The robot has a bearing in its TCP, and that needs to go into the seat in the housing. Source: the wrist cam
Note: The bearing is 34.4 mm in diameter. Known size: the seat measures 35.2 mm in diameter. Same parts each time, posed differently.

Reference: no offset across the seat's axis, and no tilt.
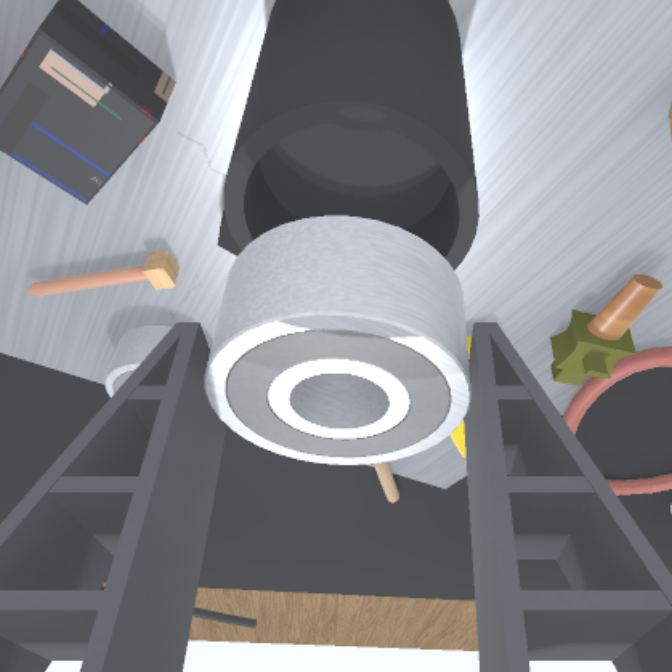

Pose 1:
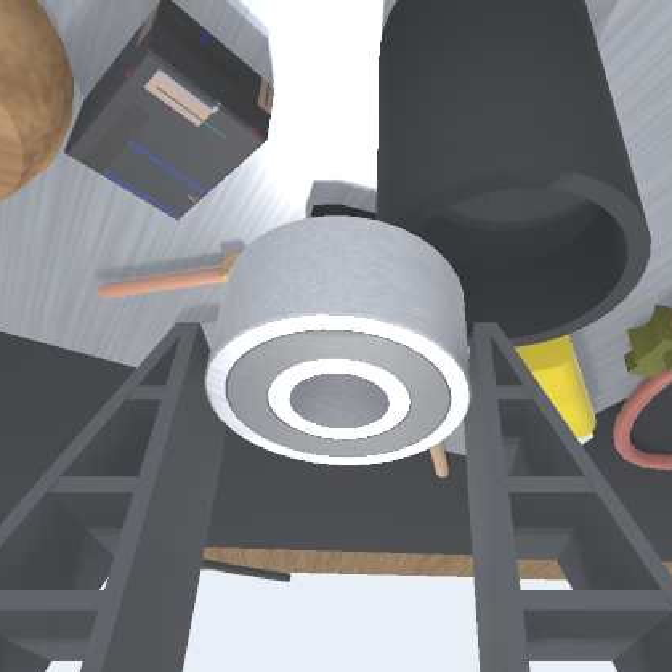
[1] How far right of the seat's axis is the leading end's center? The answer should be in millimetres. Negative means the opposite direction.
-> -24.6
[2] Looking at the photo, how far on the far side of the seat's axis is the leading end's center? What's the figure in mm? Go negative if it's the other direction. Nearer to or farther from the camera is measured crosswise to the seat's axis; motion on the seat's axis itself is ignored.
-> -3.3
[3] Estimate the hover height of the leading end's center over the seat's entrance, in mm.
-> 7.7 mm

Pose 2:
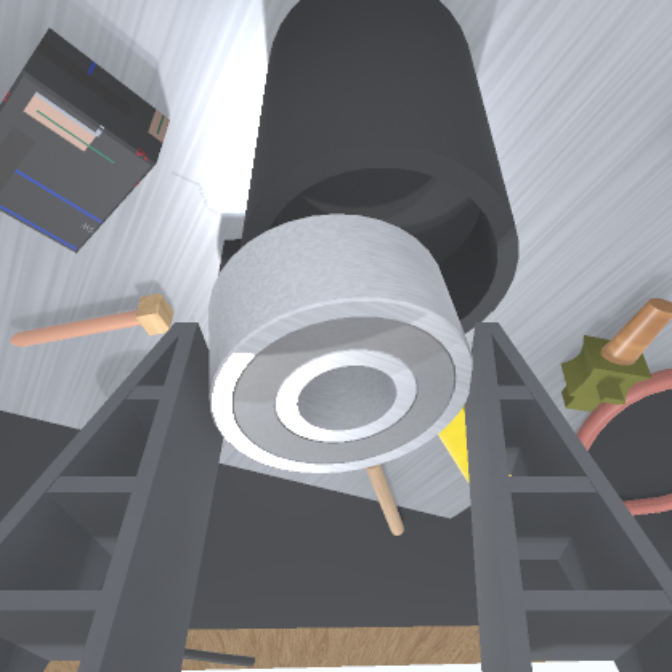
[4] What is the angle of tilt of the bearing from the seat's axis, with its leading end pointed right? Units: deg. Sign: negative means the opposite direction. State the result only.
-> -8
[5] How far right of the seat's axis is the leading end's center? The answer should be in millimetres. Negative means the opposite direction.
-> -7.6
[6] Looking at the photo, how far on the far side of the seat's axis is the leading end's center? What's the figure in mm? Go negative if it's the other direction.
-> 2.4
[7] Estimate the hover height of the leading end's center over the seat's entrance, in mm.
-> 6.9 mm

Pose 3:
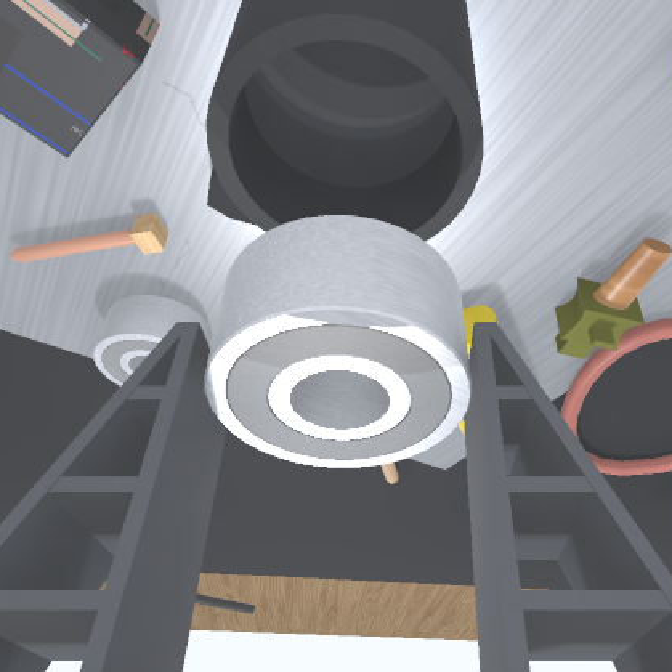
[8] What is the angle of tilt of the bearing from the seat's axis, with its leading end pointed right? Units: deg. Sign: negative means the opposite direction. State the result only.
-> -1
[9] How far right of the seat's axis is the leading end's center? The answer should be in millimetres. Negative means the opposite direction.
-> 1.4
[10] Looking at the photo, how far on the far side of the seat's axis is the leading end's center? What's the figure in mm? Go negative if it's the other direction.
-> 10.7
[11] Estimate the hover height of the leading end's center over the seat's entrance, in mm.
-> 21.5 mm
